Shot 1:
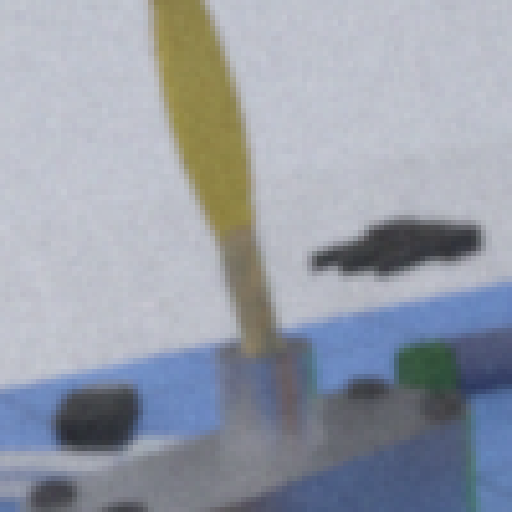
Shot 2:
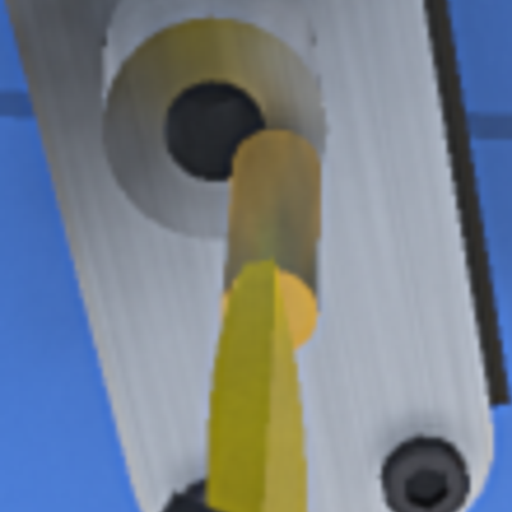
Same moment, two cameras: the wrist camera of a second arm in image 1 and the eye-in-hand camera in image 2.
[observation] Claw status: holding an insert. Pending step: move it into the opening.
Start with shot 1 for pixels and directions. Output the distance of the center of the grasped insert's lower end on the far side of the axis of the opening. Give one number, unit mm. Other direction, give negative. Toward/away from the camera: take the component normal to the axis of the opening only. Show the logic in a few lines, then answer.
Shot 1: tip at [263, 350], opening at [263, 347]
Shot 2: tip at [277, 169], opening at [214, 131]
Let g be the gap along the axis, d the offset away from shot 1's camera, and s the offset to the right in shot 1
s ≈ 0.0 mm
In shot 1 it looks -0.4 mm out along the axis: 0.97 g + 0.25 d = -0.4
In shot 2 it looks 3.7 mm across the axis (right is positive): -0.86 d + 0.51 s = 3.7
Solving: g = 0.7 mm, d = -4.3 mm
Answer: -4.3

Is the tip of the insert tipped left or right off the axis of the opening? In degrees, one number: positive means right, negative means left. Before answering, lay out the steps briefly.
Tip at [263, 350]
30 mm back along its center line: [210, 133]
If it were straight, that would be at [241, 127]
The difference has a component of 31.9 px left
At about 7.69 px/mm, that's 31.9 / 7.69 = 4.1 mm
Its rear end leans asin(4.1 / 30) = 8° that way, so its tip points right
Answer: +8

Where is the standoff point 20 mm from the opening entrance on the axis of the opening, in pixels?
[249, 202]

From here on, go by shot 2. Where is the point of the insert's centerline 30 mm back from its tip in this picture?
[262, 438]

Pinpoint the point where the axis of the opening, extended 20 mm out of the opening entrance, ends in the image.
[221, 257]

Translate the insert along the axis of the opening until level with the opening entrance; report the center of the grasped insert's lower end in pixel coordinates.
[276, 164]

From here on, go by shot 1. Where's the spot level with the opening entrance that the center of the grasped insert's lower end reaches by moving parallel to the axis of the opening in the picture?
[264, 355]

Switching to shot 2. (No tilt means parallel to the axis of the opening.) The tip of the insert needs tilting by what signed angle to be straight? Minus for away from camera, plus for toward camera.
-7°

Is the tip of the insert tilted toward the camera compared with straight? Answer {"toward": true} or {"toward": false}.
{"toward": true}
